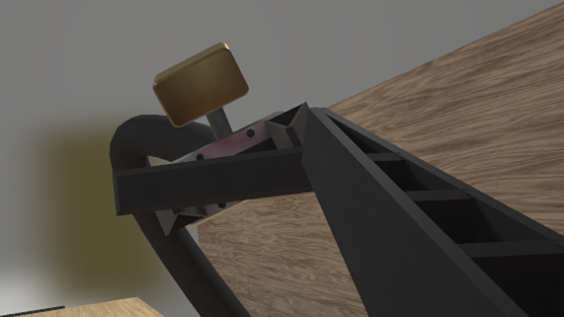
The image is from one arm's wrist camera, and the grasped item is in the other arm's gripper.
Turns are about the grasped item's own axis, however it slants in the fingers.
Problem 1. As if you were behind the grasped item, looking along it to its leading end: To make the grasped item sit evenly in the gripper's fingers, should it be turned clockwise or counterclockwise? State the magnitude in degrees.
clockwise, 18°

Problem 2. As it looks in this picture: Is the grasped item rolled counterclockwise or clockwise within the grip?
clockwise
